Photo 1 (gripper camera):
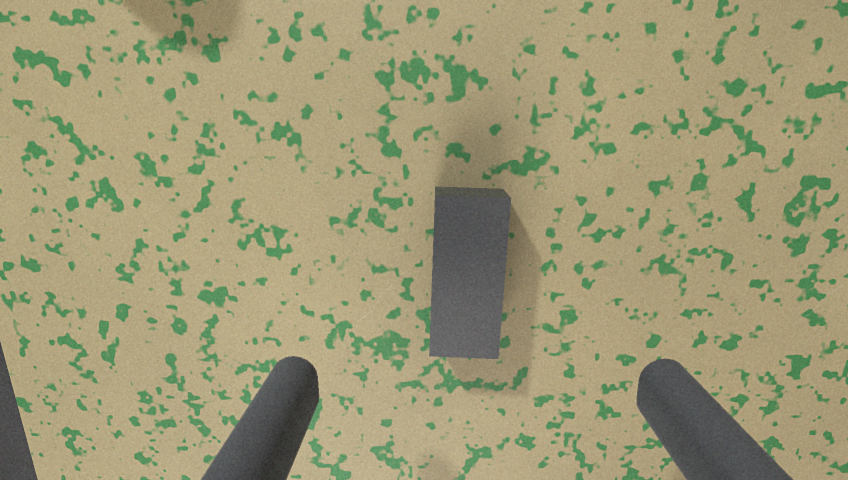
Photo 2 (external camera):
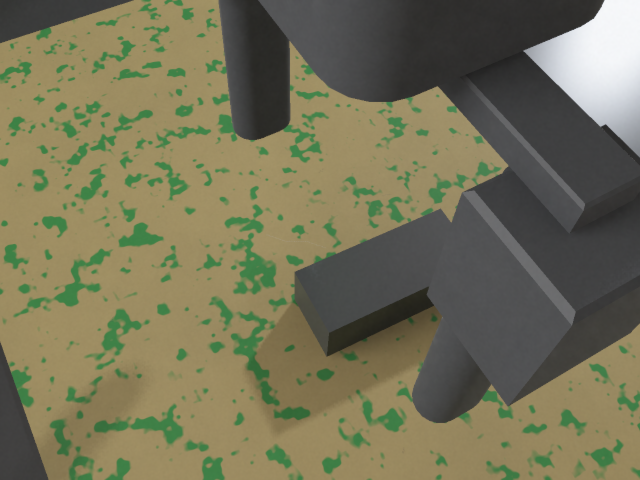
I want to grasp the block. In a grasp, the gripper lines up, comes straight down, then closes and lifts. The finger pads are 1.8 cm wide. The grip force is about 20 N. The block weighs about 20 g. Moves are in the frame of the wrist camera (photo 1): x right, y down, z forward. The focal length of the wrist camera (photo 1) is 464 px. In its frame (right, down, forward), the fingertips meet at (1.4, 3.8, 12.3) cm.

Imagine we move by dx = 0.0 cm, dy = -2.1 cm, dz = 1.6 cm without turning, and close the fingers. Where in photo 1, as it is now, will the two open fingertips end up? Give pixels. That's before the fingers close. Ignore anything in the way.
(331, 295) and (610, 296)

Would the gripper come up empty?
Yes

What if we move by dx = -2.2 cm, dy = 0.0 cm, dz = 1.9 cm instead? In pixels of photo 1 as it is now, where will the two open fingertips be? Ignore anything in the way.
(261, 363) and (533, 365)

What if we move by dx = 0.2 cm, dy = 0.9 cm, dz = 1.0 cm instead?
(333, 401) and (624, 404)

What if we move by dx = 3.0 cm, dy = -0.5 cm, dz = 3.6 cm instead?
(431, 336) and (676, 338)

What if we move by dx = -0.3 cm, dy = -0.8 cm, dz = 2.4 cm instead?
(327, 335) and (589, 336)

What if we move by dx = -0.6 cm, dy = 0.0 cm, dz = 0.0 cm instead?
(298, 383) and (613, 385)

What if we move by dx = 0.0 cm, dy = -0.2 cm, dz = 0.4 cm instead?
(323, 372) and (627, 374)
